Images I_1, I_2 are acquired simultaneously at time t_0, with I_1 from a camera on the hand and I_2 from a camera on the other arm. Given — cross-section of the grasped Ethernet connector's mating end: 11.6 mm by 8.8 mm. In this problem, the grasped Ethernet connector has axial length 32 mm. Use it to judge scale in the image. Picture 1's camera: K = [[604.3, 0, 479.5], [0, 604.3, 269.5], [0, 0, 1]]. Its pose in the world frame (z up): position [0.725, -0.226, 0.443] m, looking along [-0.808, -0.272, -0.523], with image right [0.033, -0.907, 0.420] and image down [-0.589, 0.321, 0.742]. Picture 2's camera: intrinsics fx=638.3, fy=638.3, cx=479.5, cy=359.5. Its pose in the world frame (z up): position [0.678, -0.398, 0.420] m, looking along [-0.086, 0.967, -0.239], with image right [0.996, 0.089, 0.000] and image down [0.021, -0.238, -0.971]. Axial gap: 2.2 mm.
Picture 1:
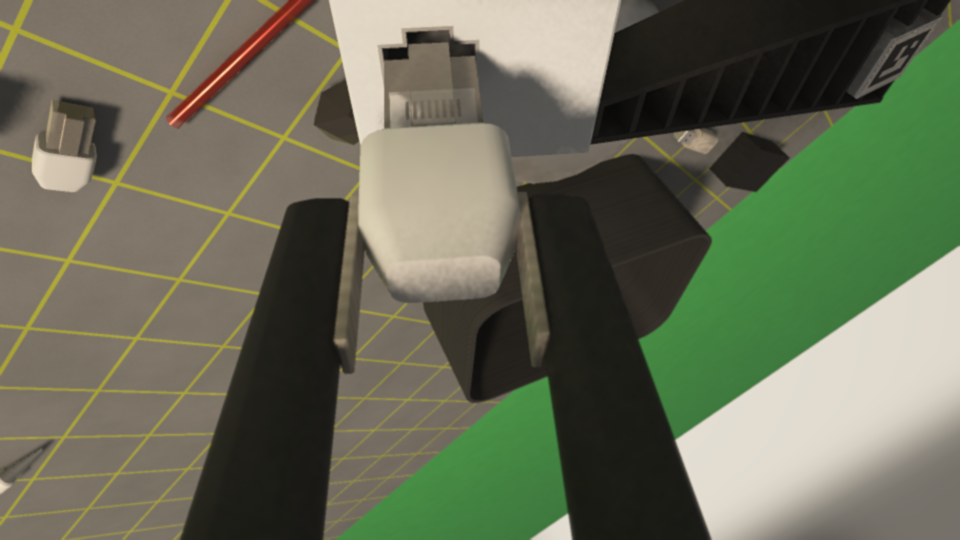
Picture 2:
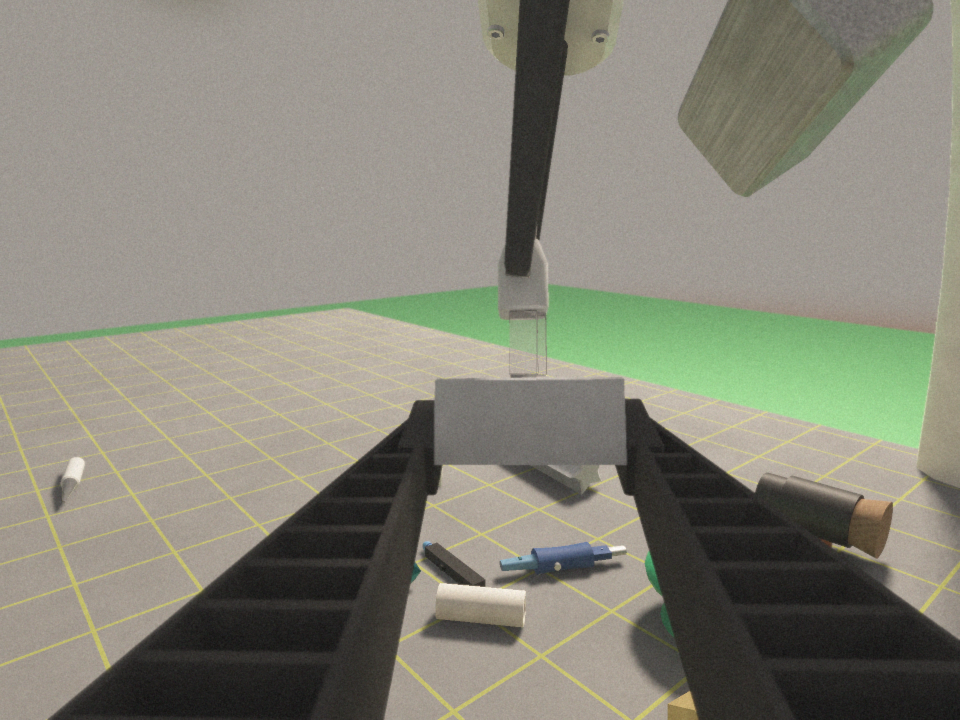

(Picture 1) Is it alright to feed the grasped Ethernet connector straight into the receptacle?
Yes. It's lined up and straight, so guide it straight in.
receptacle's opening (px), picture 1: (430, 68)
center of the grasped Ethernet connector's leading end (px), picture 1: (431, 78)
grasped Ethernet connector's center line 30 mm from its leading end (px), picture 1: (443, 263)
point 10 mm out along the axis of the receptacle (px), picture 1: (433, 119)
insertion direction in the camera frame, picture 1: [-0.09, -0.83, 0.56]
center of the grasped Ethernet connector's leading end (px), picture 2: (523, 376)
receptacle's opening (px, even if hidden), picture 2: (523, 385)
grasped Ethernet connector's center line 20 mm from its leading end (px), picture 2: (522, 294)
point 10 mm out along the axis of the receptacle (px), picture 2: (522, 343)
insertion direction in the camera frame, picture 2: [0.01, 0.99, -0.10]
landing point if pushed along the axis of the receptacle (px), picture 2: (523, 385)
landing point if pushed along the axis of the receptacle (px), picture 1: (430, 67)
